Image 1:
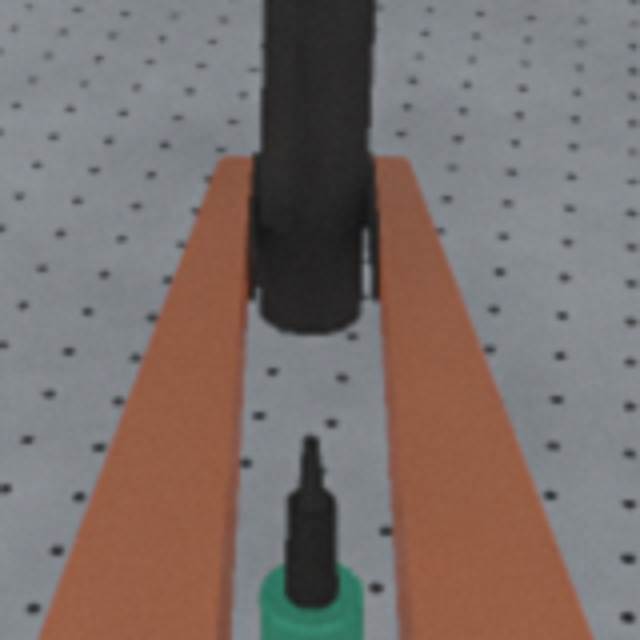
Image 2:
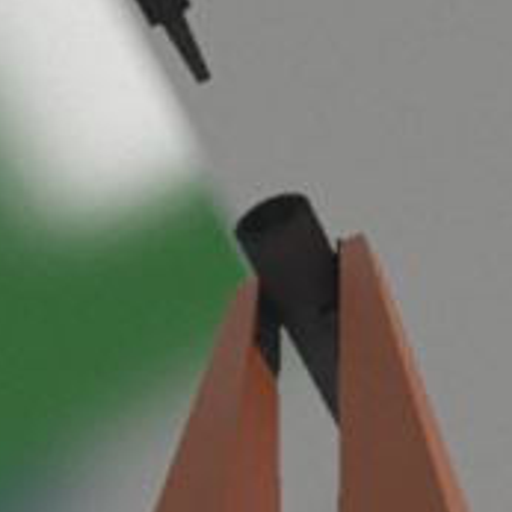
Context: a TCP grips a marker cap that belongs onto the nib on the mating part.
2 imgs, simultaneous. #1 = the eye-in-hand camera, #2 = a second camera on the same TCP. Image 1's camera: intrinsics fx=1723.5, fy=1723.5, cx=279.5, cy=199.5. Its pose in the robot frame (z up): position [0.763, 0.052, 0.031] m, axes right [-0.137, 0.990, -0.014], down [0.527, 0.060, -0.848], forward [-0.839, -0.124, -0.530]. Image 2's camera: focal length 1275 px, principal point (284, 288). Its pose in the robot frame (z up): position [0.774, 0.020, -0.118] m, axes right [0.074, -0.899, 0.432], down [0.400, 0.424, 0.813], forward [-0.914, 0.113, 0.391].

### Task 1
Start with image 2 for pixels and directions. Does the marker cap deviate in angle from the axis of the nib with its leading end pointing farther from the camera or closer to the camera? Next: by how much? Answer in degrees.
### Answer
Closer, 6°
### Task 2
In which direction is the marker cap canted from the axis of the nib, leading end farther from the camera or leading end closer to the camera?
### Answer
Closer
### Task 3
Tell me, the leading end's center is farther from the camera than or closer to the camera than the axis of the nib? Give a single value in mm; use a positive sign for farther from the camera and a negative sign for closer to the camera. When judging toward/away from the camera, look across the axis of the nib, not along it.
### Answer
-2.3
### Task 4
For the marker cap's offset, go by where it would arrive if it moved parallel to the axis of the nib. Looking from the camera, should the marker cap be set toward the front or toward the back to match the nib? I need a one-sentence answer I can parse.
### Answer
It should be set toward the back.
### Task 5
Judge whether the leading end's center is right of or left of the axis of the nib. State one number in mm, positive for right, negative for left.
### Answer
-0.5
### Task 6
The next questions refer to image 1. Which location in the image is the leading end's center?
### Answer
(309, 311)
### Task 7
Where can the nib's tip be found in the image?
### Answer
(310, 440)
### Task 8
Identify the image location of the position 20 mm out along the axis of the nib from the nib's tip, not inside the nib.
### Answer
(309, 279)
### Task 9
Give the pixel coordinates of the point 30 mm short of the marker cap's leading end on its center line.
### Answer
(319, 15)
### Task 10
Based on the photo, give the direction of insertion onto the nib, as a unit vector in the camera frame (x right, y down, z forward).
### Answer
[0.01, 0.85, 0.53]
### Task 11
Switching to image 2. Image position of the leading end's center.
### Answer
(270, 215)
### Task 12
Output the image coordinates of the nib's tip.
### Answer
(204, 80)
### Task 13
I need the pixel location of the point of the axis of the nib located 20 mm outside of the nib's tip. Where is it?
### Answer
(278, 221)
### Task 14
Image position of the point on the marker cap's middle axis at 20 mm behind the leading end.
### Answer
(334, 339)
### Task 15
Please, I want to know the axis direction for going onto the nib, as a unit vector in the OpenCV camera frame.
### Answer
[-0.43, -0.81, -0.39]
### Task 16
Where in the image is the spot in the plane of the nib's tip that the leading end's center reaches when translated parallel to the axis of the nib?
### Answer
(202, 86)
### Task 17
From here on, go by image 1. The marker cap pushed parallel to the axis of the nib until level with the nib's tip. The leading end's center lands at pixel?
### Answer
(310, 455)
